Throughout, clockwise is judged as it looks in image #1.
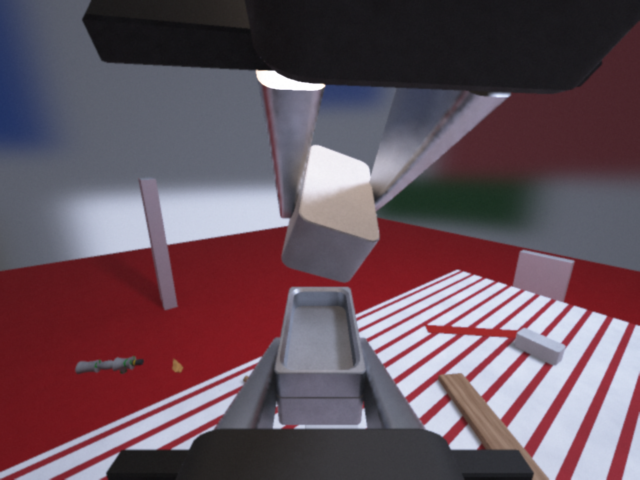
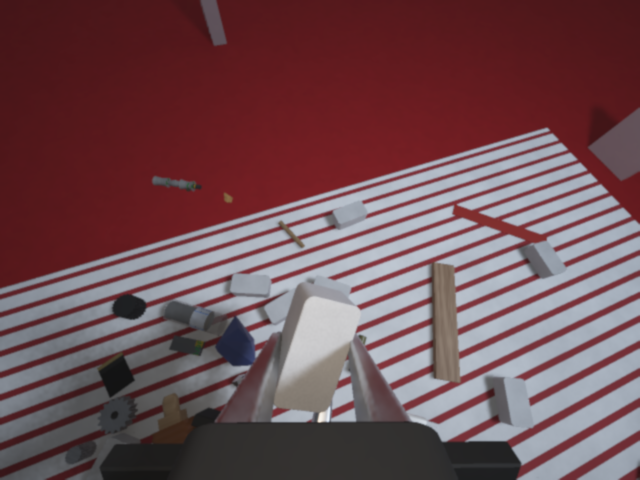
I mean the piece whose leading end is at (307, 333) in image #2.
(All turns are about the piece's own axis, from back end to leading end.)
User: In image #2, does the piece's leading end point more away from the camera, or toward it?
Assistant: Away
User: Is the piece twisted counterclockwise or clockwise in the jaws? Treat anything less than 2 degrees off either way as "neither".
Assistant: Clockwise
